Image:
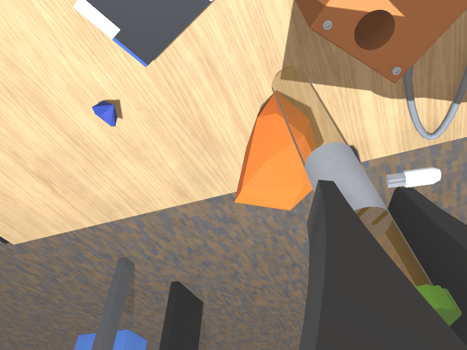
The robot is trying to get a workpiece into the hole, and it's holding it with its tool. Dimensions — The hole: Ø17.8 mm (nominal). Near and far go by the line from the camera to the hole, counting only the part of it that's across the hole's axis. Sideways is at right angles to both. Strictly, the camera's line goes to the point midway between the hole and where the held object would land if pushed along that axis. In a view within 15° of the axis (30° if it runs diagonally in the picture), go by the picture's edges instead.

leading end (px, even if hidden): (289, 82)
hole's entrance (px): (374, 30)
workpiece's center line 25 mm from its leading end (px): (303, 110)
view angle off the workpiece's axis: 31 degrees
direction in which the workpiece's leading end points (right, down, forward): [-0.12, -0.66, 0.74]
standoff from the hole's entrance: 8 mm
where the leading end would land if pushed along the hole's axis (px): (287, 75)
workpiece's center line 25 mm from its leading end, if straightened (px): (297, 110)

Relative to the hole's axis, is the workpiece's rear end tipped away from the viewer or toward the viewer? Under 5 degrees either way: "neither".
neither

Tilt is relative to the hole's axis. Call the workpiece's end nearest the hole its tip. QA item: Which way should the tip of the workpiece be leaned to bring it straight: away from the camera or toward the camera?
The tip should be leaned 4° away from the camera.

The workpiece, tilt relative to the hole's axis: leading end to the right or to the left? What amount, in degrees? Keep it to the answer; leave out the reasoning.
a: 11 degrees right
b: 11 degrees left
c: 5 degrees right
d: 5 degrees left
d

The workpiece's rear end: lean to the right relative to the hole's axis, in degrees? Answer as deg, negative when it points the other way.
5
